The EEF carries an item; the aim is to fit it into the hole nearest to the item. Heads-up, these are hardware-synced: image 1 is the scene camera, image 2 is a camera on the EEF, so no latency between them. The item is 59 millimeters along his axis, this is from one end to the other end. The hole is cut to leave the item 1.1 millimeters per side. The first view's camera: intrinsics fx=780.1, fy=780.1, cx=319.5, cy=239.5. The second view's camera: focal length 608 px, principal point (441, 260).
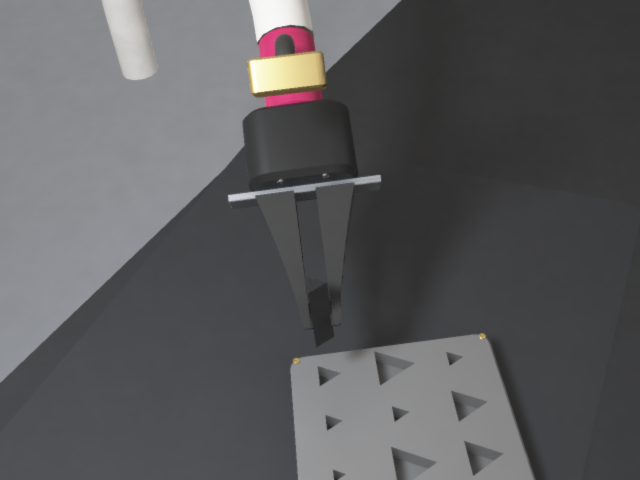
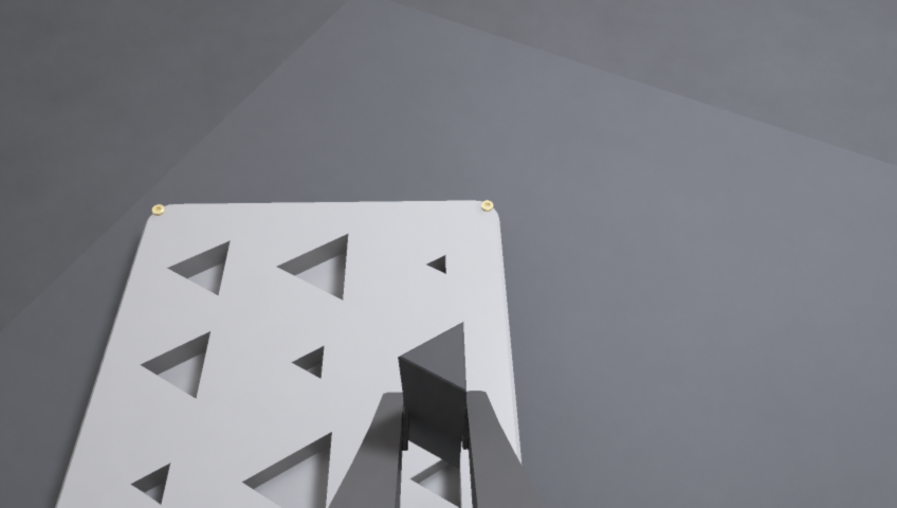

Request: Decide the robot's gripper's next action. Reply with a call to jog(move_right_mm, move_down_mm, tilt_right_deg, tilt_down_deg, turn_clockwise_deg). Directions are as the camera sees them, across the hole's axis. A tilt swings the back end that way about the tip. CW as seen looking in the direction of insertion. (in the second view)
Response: jog(0.8, -0.2, 0, 0, 0)
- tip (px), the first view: (321, 338)
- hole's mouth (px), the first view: (326, 374)
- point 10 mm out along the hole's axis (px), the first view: (325, 366)
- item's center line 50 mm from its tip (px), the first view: (314, 292)
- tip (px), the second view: (441, 440)
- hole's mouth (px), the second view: (443, 478)
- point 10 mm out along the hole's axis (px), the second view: (443, 470)
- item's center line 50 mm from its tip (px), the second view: (442, 372)
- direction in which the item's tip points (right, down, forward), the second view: [0.00, 0.56, 0.83]
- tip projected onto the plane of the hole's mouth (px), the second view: (441, 478)
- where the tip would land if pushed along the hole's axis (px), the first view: (327, 374)
